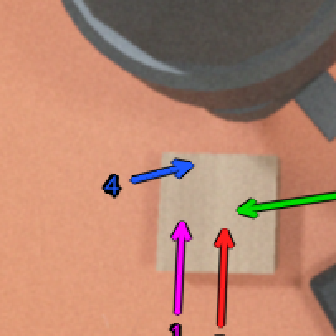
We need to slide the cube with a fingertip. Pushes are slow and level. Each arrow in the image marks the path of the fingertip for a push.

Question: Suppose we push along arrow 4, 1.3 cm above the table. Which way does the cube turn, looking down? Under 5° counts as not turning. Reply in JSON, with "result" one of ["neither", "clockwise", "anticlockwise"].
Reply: {"result": "clockwise"}
